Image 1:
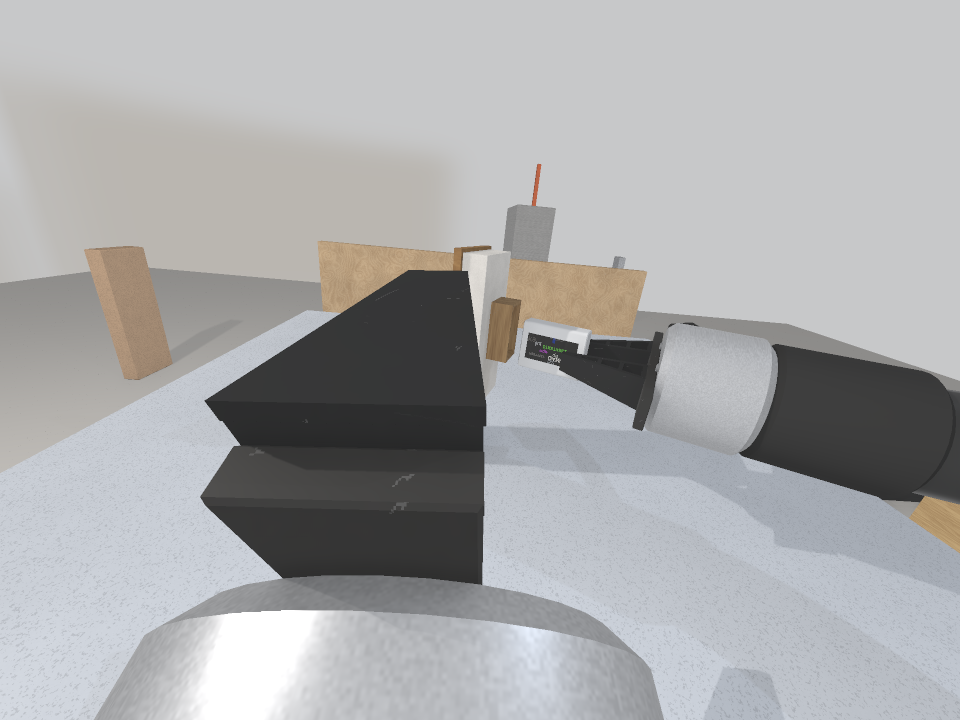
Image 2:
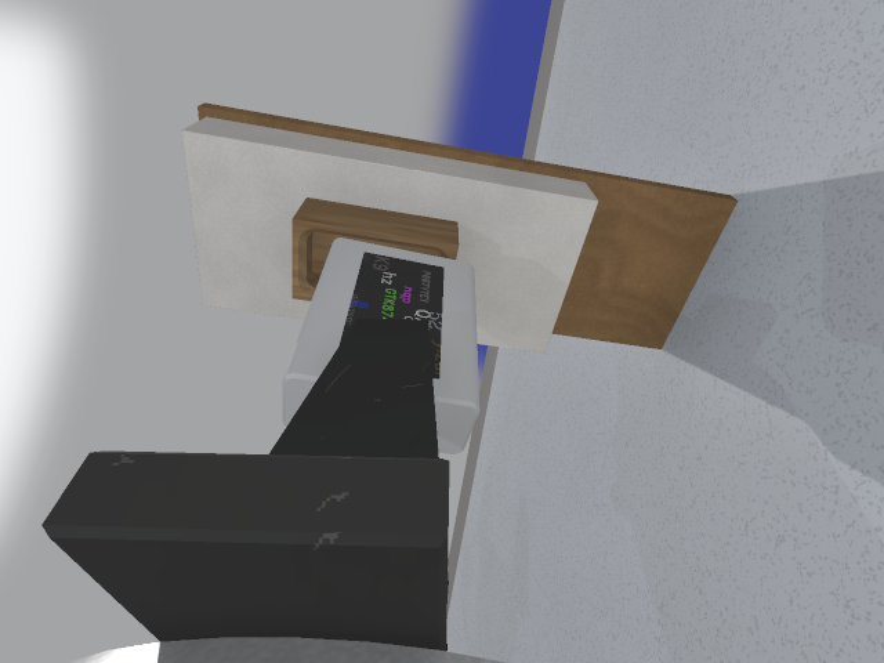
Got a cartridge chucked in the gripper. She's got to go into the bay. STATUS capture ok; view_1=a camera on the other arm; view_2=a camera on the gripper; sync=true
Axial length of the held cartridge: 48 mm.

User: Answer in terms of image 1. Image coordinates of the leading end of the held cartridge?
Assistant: (524, 341)
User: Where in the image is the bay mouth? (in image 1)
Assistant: (513, 331)
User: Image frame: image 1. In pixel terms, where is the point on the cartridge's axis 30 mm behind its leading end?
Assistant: (561, 350)
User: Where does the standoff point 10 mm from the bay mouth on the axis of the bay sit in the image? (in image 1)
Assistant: (526, 333)
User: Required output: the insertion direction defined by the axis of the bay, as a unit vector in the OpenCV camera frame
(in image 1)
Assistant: [-0.93, -0.21, 0.30]
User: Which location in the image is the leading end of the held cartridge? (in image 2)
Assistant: (401, 275)
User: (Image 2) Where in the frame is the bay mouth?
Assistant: (372, 272)
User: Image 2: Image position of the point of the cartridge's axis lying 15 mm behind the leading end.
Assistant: (395, 311)
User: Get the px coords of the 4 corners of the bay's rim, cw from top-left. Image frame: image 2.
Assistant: (305, 233), (444, 254), (434, 308), (304, 290)
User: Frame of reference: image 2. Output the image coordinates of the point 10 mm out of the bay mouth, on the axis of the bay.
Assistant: (368, 290)
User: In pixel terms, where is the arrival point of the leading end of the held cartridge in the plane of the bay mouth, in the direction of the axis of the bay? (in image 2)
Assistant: (403, 261)
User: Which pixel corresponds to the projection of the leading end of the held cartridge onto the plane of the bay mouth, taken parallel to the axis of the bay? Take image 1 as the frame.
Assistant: (514, 339)
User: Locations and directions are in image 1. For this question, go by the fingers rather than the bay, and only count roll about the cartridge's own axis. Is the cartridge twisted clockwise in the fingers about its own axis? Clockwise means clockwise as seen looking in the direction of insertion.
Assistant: Yes
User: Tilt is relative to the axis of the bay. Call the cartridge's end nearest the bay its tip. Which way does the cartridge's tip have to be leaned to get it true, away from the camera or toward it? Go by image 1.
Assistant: Toward
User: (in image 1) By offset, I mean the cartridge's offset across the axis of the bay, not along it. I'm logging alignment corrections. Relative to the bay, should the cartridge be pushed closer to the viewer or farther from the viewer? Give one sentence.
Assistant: It should be pushed closer to the viewer.
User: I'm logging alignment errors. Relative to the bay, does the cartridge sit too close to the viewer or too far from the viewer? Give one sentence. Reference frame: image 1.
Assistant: It sits too far from the viewer.
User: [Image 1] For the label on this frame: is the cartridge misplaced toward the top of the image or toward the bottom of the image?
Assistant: Bottom
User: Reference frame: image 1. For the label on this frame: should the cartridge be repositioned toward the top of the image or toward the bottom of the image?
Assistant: Top
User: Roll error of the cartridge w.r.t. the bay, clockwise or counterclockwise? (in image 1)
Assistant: Clockwise
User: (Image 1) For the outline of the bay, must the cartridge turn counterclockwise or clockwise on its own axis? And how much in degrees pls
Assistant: Counterclockwise, 3 deg
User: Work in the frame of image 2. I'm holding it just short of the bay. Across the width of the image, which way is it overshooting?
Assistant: To the right.
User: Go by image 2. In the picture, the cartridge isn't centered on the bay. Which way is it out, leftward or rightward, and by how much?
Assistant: Rightward, 7.7 mm
